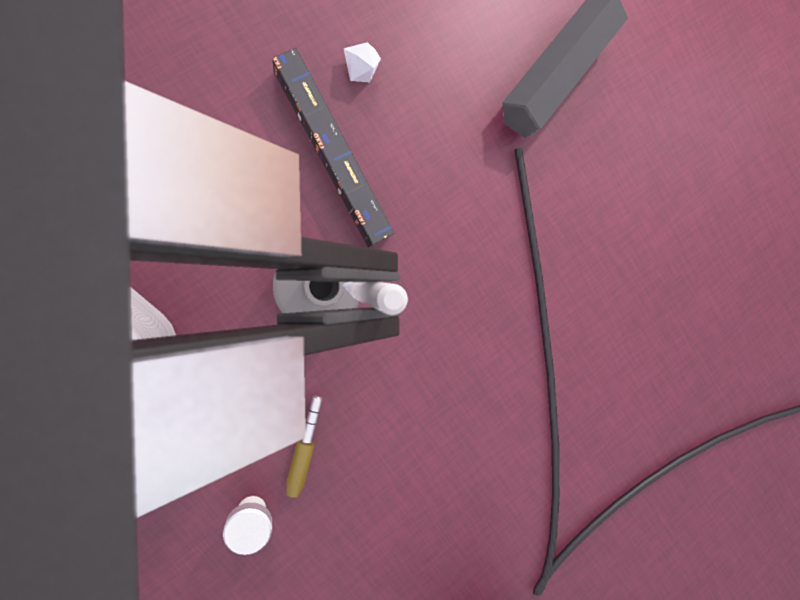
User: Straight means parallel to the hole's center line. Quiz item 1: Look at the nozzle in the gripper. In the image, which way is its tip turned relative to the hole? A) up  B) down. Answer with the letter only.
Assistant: A

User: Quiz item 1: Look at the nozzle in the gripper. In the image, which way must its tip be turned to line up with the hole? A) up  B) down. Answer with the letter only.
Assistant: B

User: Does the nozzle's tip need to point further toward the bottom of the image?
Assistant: Yes

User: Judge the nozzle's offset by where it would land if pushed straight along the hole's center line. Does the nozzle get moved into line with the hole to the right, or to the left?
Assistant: left
